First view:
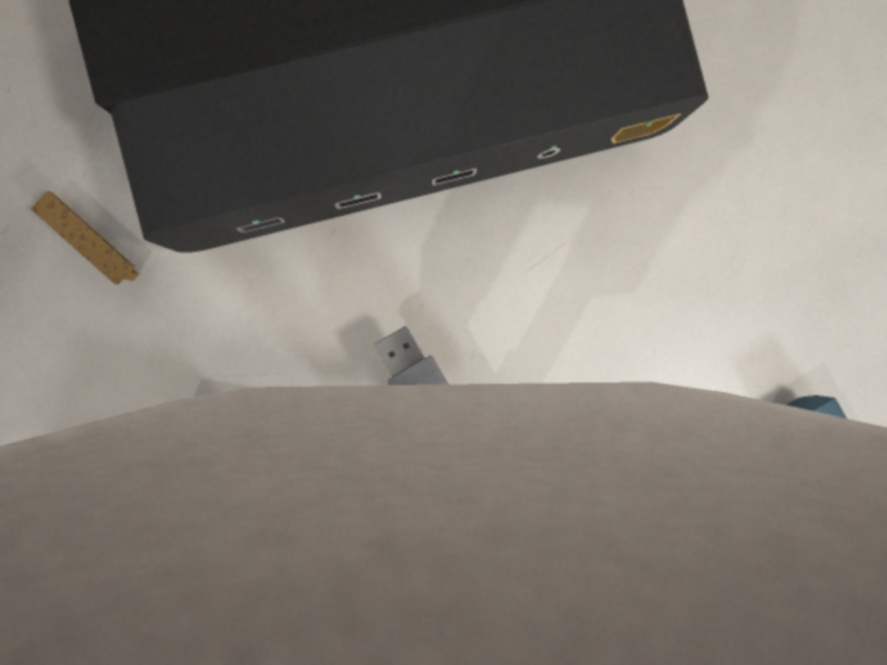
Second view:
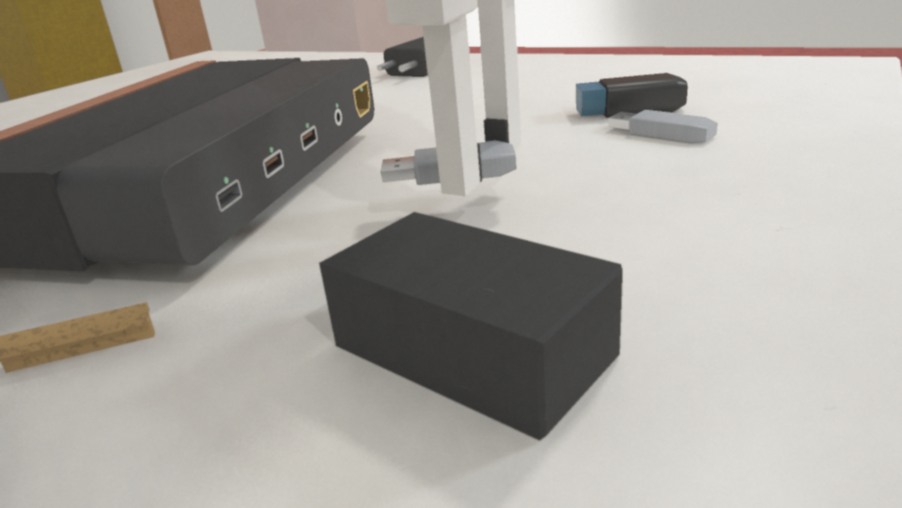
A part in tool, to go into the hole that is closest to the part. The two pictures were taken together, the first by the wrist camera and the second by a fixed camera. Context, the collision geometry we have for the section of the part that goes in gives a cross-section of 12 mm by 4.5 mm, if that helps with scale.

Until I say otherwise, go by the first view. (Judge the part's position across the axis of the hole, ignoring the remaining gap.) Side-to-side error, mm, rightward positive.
-0.9 mm

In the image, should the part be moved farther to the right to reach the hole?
Yes

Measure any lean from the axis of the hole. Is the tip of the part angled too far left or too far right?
Too far left

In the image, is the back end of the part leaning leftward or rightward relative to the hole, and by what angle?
Rightward, 15°

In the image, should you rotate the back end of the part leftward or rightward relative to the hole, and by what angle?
Leftward, 15°

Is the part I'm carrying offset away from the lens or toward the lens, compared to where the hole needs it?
It's offset away from the lens.

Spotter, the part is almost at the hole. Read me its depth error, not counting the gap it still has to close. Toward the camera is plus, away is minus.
-2.7 mm

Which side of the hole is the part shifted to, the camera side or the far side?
The far side, 2.7 mm.
